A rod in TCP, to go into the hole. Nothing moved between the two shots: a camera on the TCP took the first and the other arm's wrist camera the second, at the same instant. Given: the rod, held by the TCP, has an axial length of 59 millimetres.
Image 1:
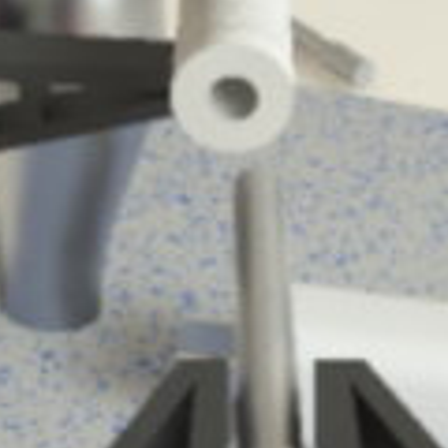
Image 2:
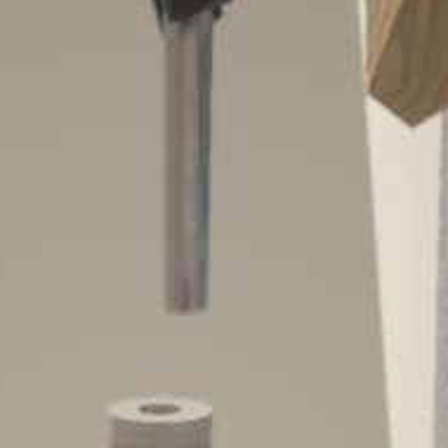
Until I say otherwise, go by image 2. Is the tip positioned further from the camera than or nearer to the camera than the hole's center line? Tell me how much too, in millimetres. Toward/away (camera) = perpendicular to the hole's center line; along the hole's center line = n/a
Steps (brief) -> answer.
Image 2: tip at (185, 312), hole at (160, 409)
Image 1: tip at (258, 185), hole at (232, 99)
Let g be the gap along the axis, d the offset away from image 2's camera, and s the offset to the right in image 2
s ≈ 3.2 mm
In image 2 it looks 12.3 mm out along the axis: 0.97 g + 0.23 d = 12.3
In image 1 it looks 2.8 mm across the axis (right is positive): 1.0 d - 0.05 s = 2.8
Solving: g = 12.0 mm, d = 3.0 mm
So: 3.0 mm further

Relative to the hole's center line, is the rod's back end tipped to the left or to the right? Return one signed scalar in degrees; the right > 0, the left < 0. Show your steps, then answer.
Tip at (185, 312)
30 mm back along its center line: (188, 41)
If it were straight, that would be at (190, 41)
The difference has a component of 2.0 px to the left
At about 8.72 px/mm, that's 2.0 / 8.72 = 0.2 mm
Its back end leans asin(0.2 / 30) = 0° that way
So: 0

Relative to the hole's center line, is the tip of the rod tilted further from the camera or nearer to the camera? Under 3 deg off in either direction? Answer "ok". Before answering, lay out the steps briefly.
If it were straight, the rod would be seen about 83° from end-on
It's seen about 83° from end-on
Its back end leans 83 - 83 = 0°
So: ok
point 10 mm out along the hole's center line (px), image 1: (232, 148)
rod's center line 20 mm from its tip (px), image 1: (264, 301)
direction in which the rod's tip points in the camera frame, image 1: [-0.01, -0.68, 0.73]
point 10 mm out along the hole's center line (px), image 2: (160, 331)
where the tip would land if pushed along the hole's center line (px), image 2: (184, 404)
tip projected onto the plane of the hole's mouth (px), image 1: (257, 125)

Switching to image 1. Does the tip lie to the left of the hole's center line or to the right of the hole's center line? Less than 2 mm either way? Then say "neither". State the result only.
right

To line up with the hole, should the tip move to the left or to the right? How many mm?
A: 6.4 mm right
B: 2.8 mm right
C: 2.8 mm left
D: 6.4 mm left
C
